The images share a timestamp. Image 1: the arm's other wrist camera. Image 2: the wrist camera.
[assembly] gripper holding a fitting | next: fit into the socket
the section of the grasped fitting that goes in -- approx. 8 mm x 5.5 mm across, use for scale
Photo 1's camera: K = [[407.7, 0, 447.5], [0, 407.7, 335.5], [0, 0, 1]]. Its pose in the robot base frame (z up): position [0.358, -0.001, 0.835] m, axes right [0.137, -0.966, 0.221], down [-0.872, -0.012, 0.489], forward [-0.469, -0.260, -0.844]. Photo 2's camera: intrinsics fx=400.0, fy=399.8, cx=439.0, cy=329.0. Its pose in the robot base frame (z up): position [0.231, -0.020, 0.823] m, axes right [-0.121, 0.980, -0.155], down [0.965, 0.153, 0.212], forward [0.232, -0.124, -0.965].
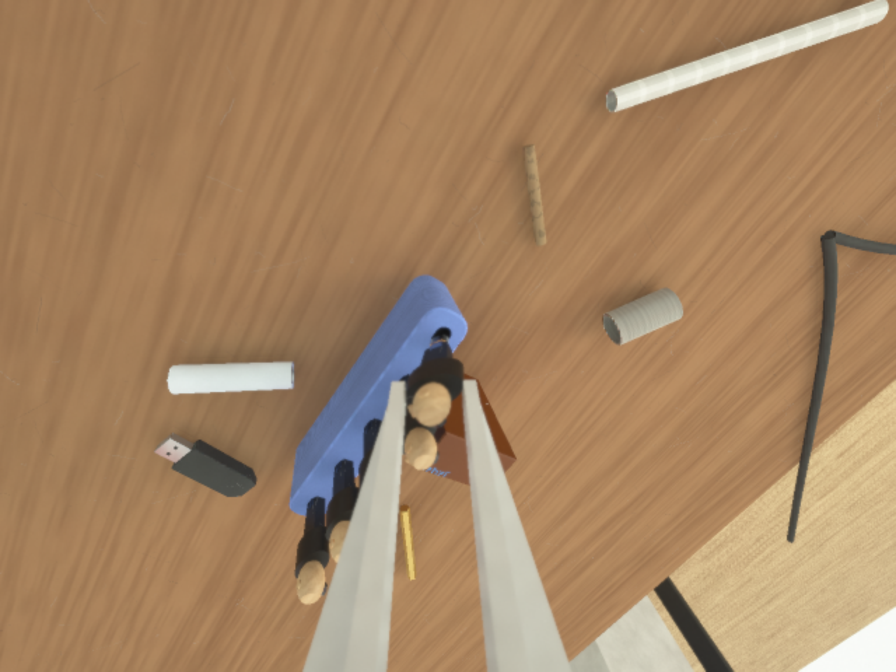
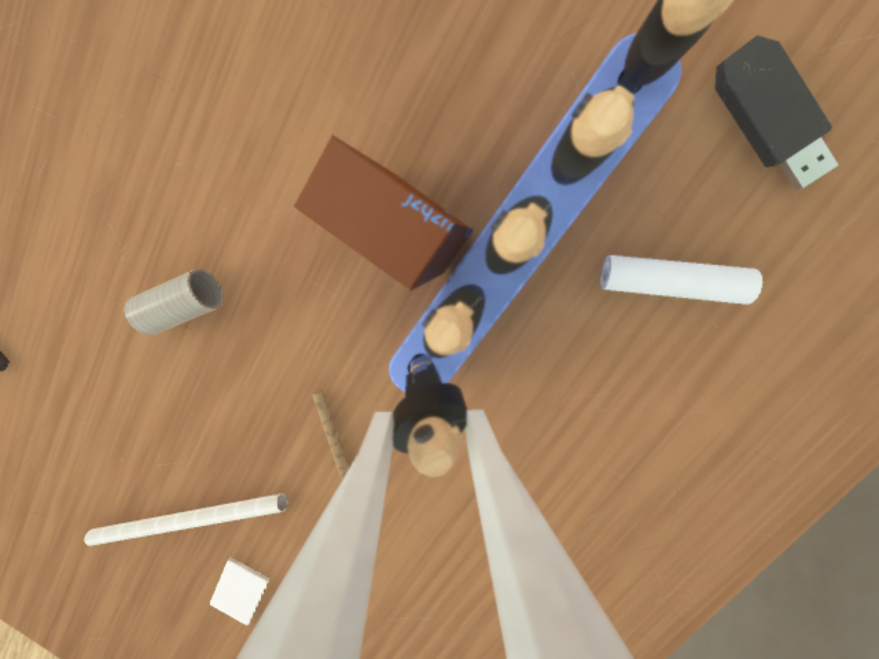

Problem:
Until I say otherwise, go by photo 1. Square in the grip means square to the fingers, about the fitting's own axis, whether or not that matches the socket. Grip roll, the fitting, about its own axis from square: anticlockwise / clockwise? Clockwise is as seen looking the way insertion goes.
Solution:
anticlockwise
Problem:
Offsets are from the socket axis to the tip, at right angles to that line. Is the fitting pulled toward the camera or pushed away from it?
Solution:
pushed
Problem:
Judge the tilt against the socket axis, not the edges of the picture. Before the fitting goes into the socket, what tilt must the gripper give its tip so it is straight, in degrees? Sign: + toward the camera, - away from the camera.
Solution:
+12°
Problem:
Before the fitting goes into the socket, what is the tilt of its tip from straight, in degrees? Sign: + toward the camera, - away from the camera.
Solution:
-12°
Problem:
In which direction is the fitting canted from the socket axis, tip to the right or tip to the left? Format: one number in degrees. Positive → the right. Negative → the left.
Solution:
11
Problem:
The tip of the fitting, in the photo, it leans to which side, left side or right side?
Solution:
right
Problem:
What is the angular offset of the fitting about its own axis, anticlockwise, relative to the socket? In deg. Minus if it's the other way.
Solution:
-30
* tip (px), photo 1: (439, 341)
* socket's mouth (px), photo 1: (441, 336)
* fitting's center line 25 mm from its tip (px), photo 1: (436, 369)
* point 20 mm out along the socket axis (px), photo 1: (452, 362)
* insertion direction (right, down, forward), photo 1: [-0.22, -0.49, 0.84]
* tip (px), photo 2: (421, 363)
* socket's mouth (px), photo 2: (419, 366)
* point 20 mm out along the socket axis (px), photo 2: (406, 385)
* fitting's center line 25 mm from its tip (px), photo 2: (426, 398)
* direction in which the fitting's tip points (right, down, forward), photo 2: [-0.10, -0.33, 0.94]
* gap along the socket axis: 1.3 mm
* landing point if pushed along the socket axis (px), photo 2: (422, 362)
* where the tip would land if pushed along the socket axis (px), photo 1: (439, 339)
